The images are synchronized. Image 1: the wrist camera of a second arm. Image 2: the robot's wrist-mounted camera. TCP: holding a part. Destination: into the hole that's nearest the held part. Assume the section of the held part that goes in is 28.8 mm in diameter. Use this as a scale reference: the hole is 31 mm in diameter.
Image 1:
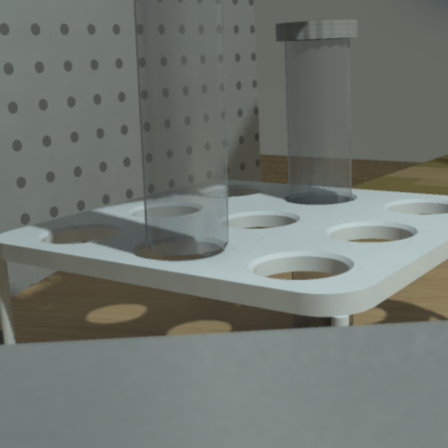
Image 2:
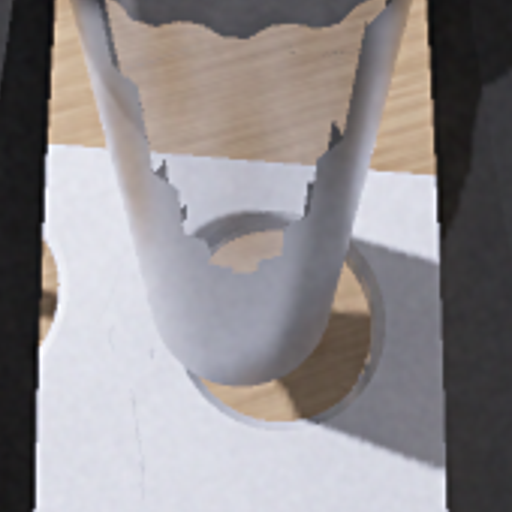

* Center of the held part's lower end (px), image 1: (187, 244)
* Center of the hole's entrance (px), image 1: (179, 247)
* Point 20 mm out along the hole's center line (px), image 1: (175, 192)
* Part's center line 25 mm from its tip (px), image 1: (185, 174)
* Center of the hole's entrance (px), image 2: (279, 316)
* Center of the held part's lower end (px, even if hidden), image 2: (241, 292)
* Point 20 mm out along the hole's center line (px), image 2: (290, 288)
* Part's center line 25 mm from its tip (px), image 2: (241, 248)
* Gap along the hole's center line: 2.3 mm
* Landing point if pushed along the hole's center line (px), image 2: (240, 295)
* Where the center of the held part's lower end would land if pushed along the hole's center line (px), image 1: (188, 251)
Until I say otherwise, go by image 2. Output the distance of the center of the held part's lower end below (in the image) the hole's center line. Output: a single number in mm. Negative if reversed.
-3.3
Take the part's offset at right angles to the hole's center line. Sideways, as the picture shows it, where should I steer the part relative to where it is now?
Further right
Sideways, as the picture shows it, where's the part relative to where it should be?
Too far left
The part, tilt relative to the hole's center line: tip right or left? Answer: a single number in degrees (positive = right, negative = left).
3
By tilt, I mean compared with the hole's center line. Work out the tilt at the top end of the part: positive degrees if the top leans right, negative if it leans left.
-3°
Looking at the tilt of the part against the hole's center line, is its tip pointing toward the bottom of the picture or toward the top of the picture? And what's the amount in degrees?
2° down
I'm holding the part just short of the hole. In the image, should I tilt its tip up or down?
Up
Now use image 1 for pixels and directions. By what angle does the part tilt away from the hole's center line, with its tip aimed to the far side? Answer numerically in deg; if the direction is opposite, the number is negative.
3
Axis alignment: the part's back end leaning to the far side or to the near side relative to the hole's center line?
Near side
